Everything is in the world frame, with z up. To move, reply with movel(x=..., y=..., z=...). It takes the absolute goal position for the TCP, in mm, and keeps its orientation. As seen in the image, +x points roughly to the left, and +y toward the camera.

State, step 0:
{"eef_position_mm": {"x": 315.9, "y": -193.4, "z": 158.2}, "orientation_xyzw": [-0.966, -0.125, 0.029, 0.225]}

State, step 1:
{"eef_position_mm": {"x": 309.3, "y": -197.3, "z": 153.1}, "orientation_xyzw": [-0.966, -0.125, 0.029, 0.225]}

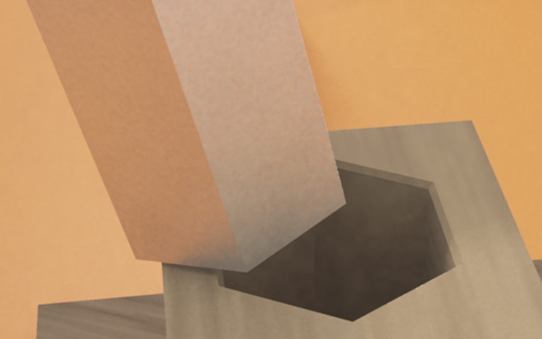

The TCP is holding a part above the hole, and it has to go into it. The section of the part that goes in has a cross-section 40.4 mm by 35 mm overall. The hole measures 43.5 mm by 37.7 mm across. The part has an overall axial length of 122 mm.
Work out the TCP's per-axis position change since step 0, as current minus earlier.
{"x": -6.6, "y": -3.9, "z": -5.1}

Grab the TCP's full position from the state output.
{"x": 309.3, "y": -197.3, "z": 153.1}

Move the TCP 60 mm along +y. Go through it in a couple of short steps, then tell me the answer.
Now at {"x": 309.3, "y": -197.3, "z": 153.1}
Move by {"x": 0.0, "y": 60.0, "z": 0.0}
x: 309.3 + 0.0 = 309.3
y: -197.3 + 60.0 = -137.3
z: 153.1 + 0.0 = 153.1
Answer: movel(x=309.3, y=-137.3, z=153.1)
